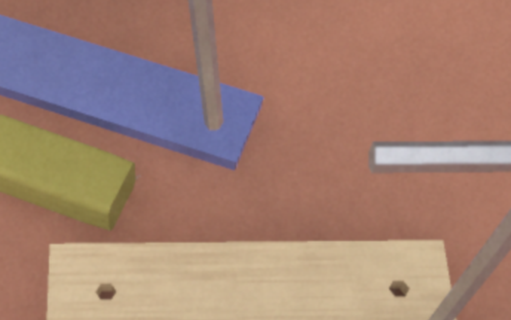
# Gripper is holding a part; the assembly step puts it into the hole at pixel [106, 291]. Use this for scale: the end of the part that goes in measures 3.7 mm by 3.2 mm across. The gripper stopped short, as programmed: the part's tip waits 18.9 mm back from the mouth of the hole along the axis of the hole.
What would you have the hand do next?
Swing the part's top 7.8 degrees to the right and 5.7 degrees away from the viewer, pivoting on its bottom. Shift the part 21.3 mm to the left and 26.9 mm toward the viewer. Then push it straight in.
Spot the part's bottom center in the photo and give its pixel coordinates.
(214, 123)
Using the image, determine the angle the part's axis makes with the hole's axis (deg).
9.7 degrees
